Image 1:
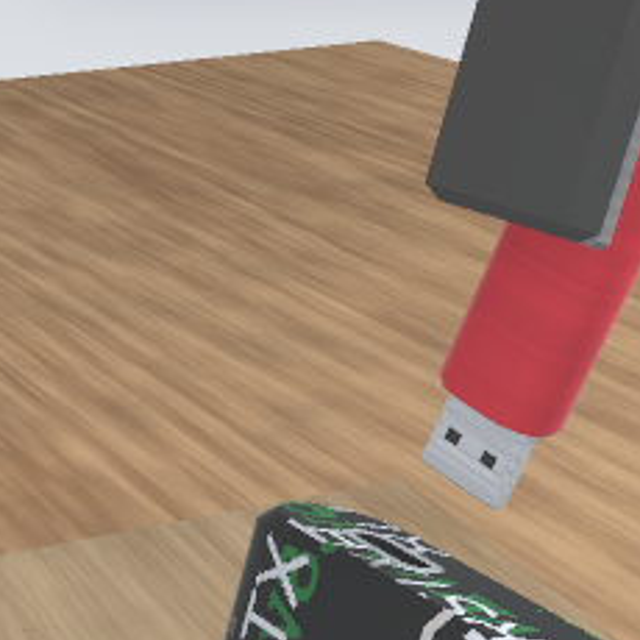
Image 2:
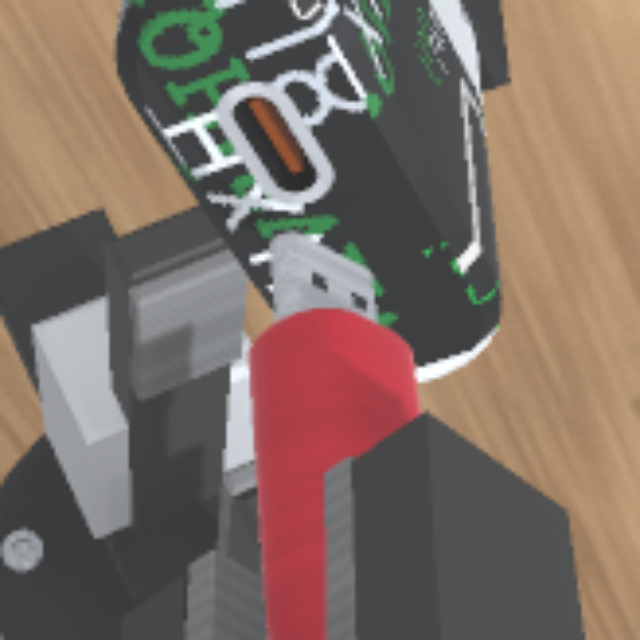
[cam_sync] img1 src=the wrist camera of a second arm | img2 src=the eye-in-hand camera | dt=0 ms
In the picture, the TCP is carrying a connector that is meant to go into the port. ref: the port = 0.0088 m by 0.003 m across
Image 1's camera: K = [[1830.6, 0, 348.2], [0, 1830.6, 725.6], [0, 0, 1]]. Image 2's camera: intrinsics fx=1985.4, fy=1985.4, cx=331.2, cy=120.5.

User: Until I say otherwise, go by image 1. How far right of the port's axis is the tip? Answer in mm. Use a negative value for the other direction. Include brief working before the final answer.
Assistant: Tip at [461, 483], port at [392, 550]
Gap along the axis ≈ 7.3 mm
Pushed straight in, it lands at [435, 569]
Its miss has a component of 46.9 px right
Scale that way ≈ 12.26 px/mm
Offset = 46.9 / 12.26 = 3.8 mm
Answer: 3.8
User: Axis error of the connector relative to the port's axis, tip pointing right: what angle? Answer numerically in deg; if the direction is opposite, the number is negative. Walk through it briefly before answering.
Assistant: Tip at [461, 483]
10 mm back along its center line: [514, 371]
If it were straight, that would be at [498, 360]
The difference has a component of 17.6 px right
At about 12.88 px/mm, that's 17.6 / 12.88 = 1.4 mm
Its back end leans asin(1.4 / 10) = 8° that way, so its tip points left
Answer: -8
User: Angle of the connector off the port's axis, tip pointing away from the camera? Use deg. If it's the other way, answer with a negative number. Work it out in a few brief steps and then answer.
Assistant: If it were straight, the connector would be seen about 81° from end-on
It's seen about 71° from end-on
Its back end leans 81 - 71 = 10° towards the camera, so its tip points away from the camera
Answer: 10
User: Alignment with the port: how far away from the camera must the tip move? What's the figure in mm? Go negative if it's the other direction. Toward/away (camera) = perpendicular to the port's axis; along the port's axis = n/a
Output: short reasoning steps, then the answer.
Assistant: Image 1: tip at [461, 483], port at [392, 550]
Image 2: tip at [321, 257], port at [275, 144]
Let g be the gap along the axis, d the offset away from image 1's camera, and s the offset to the right in image 1
s ≈ 3.8 mm
In image 1 it looks 6.7 mm out along the axis: 0.98 g + 0.2 d = 6.7
In image 2 it looks 7.2 mm out along the axis: 0.63 g - 0.75 d + 0.19 s = 7.2
Solving: g = 7.3 mm, d = -2.5 mm
Answer: 2.5
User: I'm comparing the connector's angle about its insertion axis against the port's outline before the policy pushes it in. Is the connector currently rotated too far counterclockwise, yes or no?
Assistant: Yes.
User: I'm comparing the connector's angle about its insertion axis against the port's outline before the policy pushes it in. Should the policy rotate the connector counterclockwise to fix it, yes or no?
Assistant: No.
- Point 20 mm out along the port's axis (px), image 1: [462, 311]
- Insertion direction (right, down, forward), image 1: [-0.27, 0.92, 0.30]
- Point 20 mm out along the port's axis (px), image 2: [269, 362]
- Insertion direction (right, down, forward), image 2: [0.00, -0.62, 0.78]
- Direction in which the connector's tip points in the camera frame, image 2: [-0.08, -0.77, 0.63]
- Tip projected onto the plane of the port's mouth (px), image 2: [321, 183]
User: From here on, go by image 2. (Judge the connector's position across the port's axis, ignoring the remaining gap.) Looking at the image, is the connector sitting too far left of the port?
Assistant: No
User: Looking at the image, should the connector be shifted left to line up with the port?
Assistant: Yes
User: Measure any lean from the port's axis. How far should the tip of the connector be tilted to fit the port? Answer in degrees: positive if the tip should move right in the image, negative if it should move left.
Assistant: +5°
